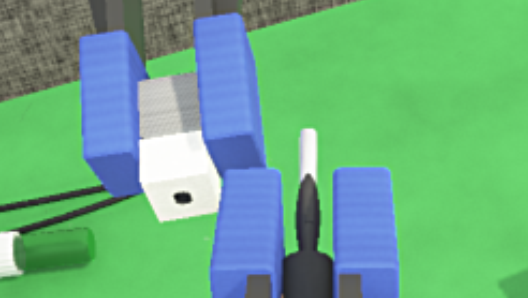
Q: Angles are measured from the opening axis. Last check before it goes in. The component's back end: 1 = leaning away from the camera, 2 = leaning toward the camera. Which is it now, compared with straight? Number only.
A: 1

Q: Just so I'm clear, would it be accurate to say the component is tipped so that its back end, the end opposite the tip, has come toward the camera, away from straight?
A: No

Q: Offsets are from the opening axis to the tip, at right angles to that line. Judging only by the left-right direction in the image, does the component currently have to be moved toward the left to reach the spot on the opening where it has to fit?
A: Yes

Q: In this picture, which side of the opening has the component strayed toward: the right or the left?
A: It has strayed toward the right.

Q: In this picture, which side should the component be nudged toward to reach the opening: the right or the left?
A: It should be nudged toward the left.

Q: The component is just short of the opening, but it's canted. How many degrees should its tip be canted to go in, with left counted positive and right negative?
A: +7°

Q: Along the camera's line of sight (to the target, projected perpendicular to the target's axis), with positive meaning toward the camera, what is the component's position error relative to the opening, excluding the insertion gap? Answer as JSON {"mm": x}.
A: {"mm": 17}
